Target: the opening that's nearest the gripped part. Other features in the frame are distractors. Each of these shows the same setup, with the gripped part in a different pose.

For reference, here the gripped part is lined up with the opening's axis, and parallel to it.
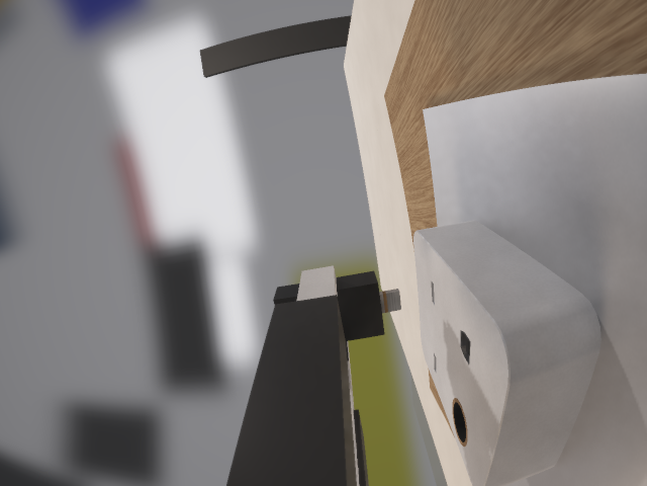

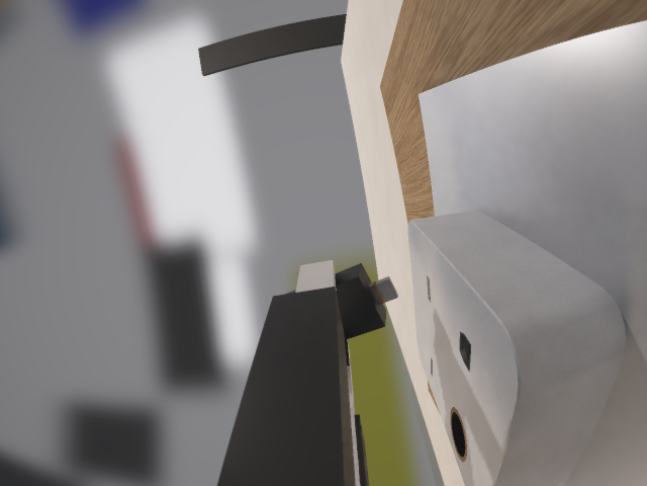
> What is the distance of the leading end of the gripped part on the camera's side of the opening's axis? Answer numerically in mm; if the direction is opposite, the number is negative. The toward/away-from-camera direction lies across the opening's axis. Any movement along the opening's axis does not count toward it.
-5.5
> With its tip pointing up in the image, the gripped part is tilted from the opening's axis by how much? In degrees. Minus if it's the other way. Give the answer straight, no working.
+10

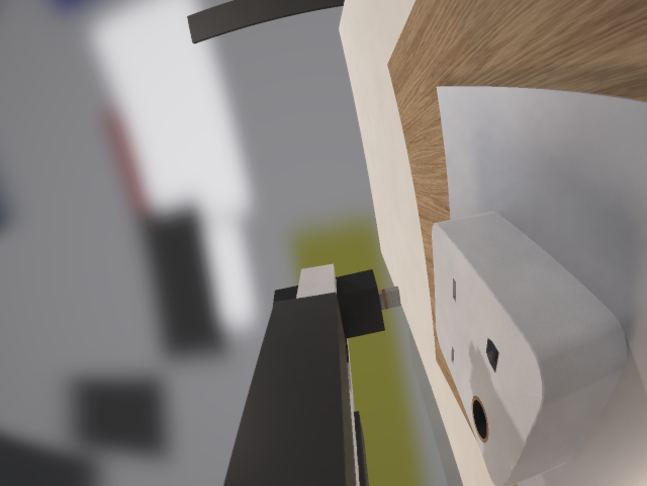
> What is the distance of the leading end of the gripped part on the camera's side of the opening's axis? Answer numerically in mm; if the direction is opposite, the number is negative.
-3.3
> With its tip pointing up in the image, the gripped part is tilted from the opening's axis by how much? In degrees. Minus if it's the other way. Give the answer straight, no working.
+2

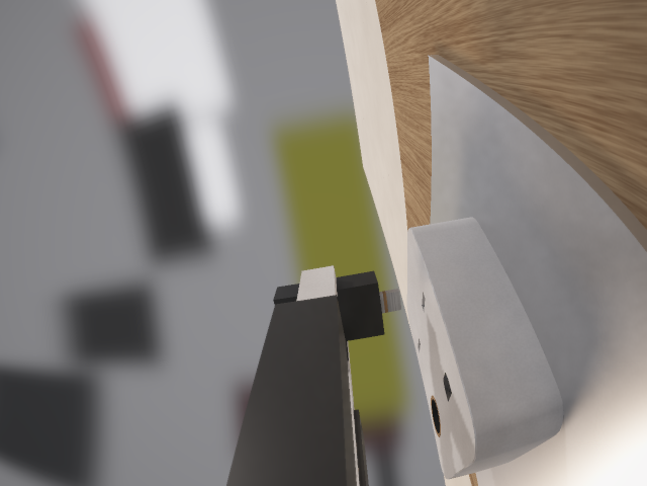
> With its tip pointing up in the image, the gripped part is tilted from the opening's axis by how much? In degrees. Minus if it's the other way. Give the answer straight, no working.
0

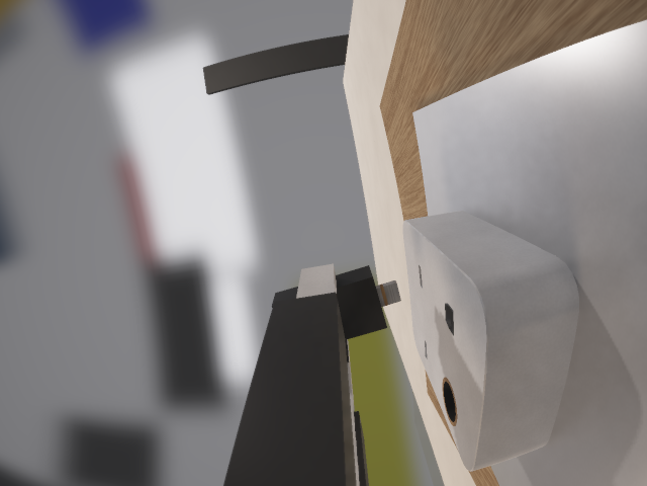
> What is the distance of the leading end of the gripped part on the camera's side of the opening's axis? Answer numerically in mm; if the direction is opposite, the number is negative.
+7.5
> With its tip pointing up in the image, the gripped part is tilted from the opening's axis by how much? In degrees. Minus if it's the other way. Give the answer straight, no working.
+7

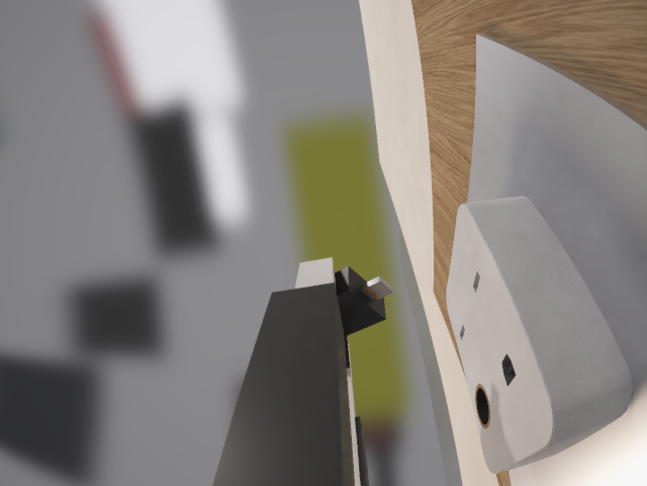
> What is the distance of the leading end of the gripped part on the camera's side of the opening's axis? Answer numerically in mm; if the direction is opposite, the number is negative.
+3.8
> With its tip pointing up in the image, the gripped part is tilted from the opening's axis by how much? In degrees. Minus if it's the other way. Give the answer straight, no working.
+16

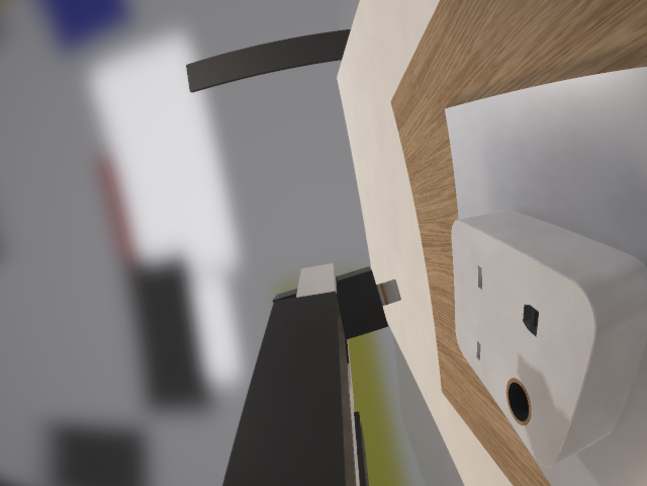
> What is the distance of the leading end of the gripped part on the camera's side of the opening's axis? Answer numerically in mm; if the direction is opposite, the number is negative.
-3.7
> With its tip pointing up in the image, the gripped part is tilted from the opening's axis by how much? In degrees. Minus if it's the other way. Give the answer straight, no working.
+6

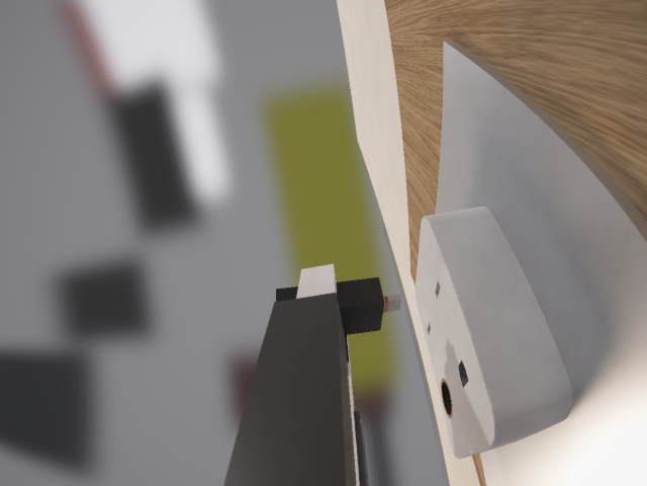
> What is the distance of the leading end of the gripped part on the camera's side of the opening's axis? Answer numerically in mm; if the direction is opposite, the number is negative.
+1.2
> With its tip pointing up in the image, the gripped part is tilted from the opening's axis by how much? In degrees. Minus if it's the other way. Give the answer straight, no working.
-2
